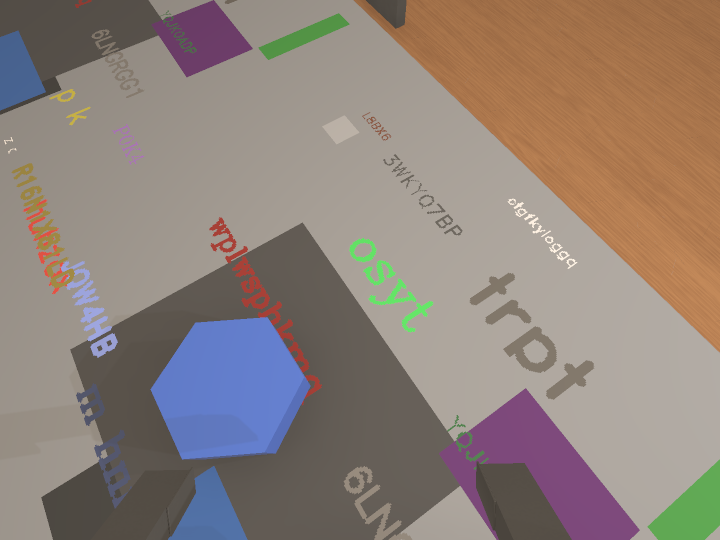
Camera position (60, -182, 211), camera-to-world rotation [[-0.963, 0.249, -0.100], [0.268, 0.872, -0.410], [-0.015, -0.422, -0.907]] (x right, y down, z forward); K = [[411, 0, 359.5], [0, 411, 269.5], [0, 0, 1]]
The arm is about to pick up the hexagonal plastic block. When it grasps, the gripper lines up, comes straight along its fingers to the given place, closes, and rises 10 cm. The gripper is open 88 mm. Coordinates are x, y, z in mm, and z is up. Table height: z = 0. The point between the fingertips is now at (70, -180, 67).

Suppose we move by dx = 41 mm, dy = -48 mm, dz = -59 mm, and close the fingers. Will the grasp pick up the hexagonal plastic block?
Yes

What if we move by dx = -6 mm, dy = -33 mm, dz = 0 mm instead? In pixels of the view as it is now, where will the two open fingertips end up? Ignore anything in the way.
(202, 371) and (455, 365)

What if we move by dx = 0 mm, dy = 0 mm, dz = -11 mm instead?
(207, 478) and (467, 473)

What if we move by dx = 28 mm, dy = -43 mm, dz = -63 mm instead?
(177, 397) and (357, 393)

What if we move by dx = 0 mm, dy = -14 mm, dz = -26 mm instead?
(217, 437) and (445, 433)

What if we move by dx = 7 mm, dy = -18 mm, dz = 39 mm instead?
(98, 414) and (459, 406)

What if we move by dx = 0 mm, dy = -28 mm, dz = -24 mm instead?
(209, 401) and (432, 396)
